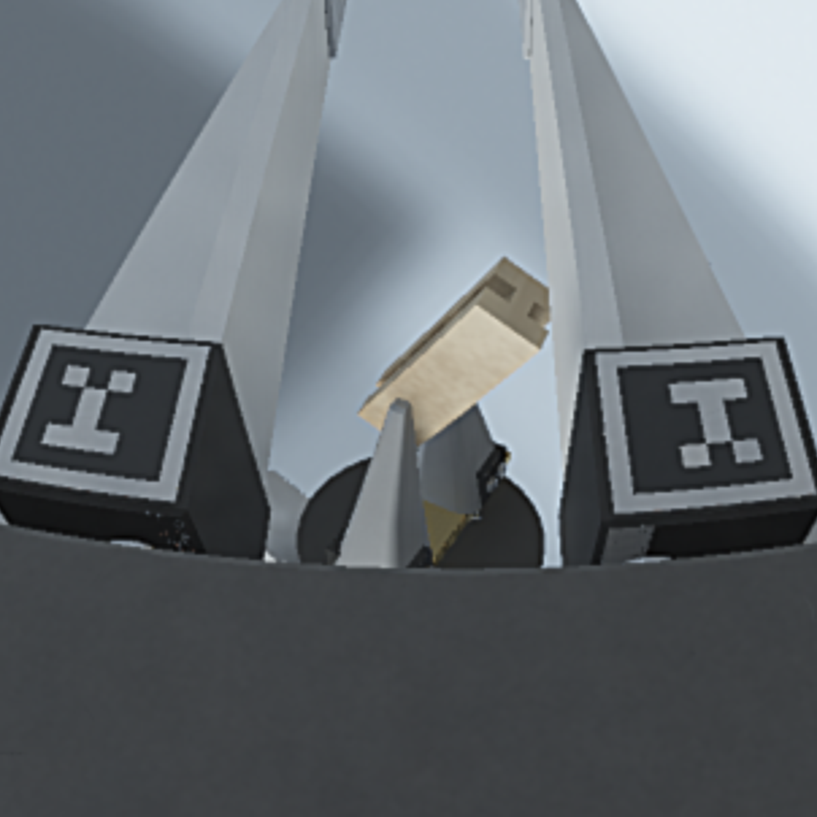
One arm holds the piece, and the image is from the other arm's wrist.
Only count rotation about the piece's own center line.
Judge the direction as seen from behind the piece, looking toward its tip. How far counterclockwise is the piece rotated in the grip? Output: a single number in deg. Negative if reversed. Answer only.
-8
